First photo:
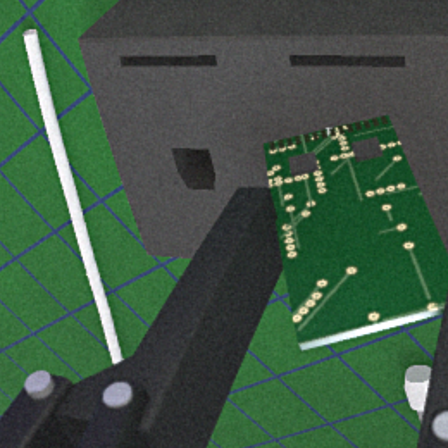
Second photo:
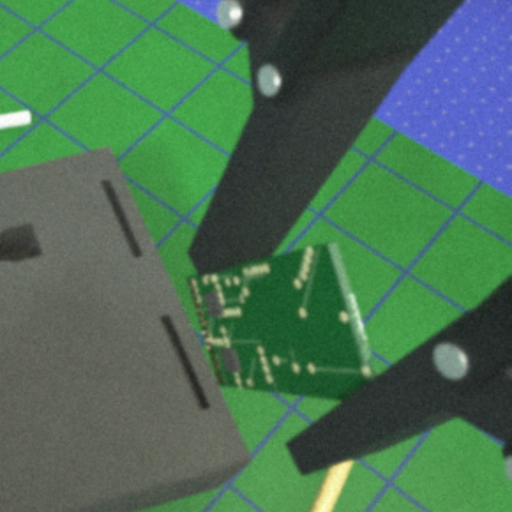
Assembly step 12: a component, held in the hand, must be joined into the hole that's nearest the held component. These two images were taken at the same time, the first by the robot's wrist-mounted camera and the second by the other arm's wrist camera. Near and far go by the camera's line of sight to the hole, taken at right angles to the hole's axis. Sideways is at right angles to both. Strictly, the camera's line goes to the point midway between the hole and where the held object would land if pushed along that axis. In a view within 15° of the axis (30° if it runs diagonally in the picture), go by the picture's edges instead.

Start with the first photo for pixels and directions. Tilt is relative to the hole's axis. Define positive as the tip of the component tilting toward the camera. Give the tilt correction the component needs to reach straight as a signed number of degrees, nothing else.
13
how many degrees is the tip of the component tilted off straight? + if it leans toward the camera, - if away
-13°
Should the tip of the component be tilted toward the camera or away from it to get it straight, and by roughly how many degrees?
Toward the camera, 13°
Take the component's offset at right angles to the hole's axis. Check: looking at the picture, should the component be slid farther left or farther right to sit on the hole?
Farther left
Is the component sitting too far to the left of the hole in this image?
No
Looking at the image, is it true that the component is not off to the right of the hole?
No
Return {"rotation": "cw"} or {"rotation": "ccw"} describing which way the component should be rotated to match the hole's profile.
{"rotation": "cw"}
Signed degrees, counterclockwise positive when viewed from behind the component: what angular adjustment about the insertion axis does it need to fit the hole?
-2
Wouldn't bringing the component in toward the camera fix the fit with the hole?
Yes
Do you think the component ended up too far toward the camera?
No
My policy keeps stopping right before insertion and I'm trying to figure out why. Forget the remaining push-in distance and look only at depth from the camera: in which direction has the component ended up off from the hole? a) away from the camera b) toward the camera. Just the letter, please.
a
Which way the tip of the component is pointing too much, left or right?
It points too much to the left.
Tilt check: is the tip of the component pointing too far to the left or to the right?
left
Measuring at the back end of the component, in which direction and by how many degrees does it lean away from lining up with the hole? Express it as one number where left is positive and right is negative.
-20°
